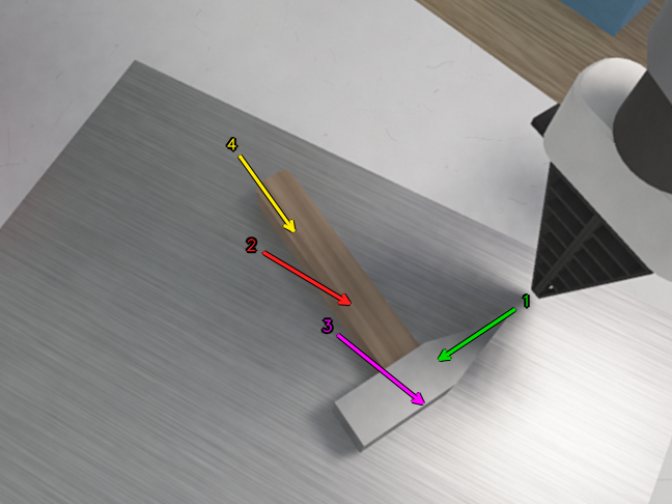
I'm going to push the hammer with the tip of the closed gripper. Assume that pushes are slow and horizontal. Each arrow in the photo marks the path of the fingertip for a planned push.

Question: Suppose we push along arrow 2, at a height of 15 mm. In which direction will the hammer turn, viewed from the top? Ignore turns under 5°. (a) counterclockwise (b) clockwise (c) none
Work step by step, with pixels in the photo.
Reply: The push goes from [264, 252] to [348, 303].
In the photo, it goes mostly right.
The center of mass is at [404, 376].
The push's line passes above the center of mass.
Pushing right, above the center of mass, turns it clockwise.
Answer: b
